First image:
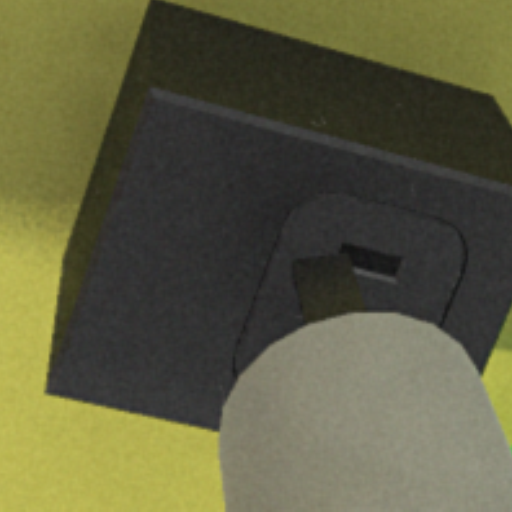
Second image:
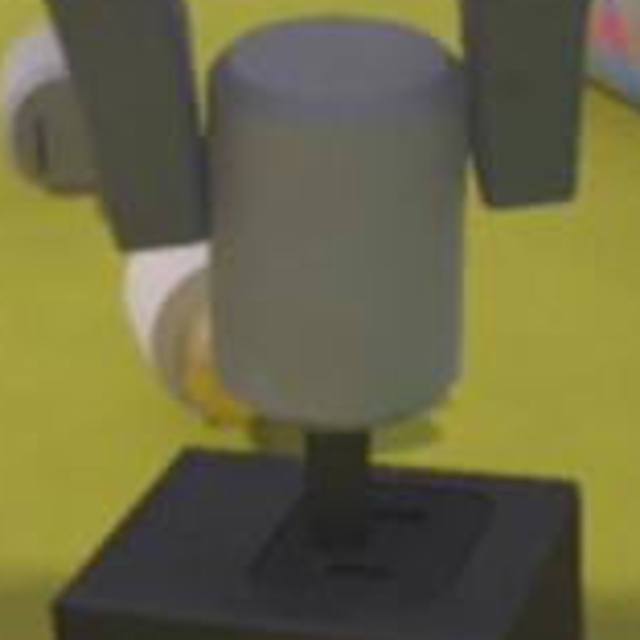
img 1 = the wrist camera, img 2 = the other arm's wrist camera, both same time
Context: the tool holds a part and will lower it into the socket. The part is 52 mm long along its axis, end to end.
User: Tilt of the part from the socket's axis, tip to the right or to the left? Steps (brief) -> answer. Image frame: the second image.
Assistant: Tip at (337, 514)
50 mm back along its center line: (337, 69)
If it were straight, that would be at (312, 56)
The difference has a component of 24.8 px to the right
At about 10.1 px/mm, that's 24.8 / 10.1 = 2.5 mm
Its tail end leans asin(2.5 / 50) = 3° that way, so its tip points to the left
=> left

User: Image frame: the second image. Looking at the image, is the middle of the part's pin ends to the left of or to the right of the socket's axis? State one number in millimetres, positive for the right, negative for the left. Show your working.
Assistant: Tip at (337, 514), socket at (374, 539)
Gap along the axis ≈ 2.3 mm
Pushed straight in, it lands at (338, 533)
Its miss has a component of 35.0 px to the left
Scale that way ≈ 9.3 px/mm
Offset = 35.0 / 9.3 = 3.8 mm
=> -3.8

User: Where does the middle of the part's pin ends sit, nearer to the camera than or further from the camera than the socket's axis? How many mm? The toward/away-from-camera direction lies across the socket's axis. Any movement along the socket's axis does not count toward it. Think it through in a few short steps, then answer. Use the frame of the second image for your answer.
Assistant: The second image: tip at (337, 514), socket at (374, 539)
The first image: tip at (319, 308), socket at (350, 311)
Let g be the gap along the axis, d the offset away from the second image's camera, and s the offset to the right in the second image
s ≈ -3.8 mm
In the second image it looks 2.9 mm out along the axis: 0.89 g + 0.45 d = 2.9
In the first image it looks -1.1 mm out along the axis: 0.56 g - 0.8 d + 0.19 s = -1.1
Solving: g = 2.2 mm, d = 2.0 mm
=> 2.0 mm further

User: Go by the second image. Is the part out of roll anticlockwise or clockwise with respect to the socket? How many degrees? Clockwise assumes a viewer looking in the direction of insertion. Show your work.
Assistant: Across its tip, its midline runs from (308, 515) to (366, 513)
Matched to the socket, that would run from (309, 509) to (365, 518)
So it's rolled about 21° anticlockwise
=> 21 degrees anticlockwise

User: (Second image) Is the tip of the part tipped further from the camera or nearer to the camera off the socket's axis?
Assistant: further
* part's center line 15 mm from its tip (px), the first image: (345, 405)
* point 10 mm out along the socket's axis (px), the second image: (368, 454)
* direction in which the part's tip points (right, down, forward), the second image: [-0.10, 0.90, 0.43]
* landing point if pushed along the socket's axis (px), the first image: (317, 296)
